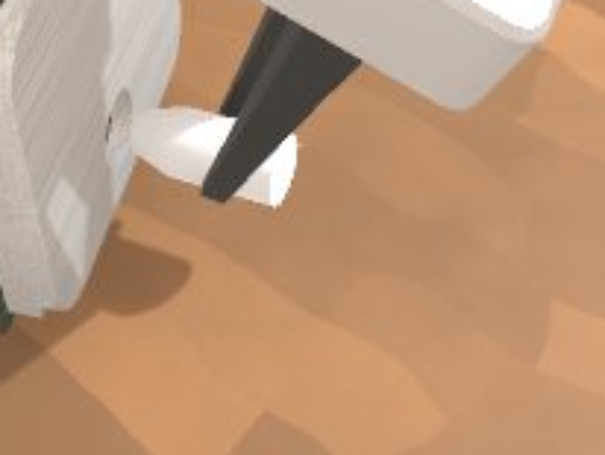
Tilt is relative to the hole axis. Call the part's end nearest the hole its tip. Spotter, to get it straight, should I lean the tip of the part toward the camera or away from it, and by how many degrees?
Toward the camera, 7°
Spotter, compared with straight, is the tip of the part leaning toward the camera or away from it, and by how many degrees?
Away from the camera, 7°
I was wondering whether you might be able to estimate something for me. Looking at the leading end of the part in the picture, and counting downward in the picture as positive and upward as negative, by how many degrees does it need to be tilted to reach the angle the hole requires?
+6°
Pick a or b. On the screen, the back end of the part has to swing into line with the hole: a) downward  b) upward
b
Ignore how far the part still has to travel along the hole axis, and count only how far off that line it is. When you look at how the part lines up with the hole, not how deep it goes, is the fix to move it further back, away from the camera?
Yes
